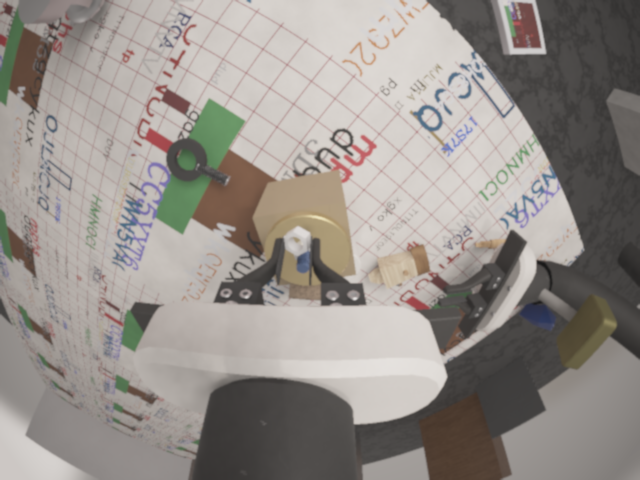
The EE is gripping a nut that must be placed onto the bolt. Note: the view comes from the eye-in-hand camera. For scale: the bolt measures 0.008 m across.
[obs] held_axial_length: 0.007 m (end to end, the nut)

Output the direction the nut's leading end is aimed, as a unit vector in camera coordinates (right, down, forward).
[0.33, -0.47, 0.82]
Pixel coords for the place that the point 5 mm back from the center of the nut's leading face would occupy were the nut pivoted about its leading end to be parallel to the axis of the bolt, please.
(299, 243)
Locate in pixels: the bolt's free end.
(302, 268)
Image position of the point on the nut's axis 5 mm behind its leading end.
(296, 242)
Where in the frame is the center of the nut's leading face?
(300, 238)
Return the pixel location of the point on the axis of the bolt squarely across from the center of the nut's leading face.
(302, 272)
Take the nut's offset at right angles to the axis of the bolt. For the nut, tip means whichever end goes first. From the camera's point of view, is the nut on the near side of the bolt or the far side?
The near side.
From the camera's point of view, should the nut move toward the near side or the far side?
Toward the far side.
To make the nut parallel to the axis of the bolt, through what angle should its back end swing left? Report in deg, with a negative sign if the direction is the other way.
-20
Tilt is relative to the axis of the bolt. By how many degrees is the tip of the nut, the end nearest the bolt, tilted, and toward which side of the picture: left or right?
20° to the right
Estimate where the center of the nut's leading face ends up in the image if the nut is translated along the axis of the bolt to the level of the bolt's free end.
(300, 234)
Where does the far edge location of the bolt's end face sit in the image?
(302, 273)
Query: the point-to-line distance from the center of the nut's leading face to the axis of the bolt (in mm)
24.8
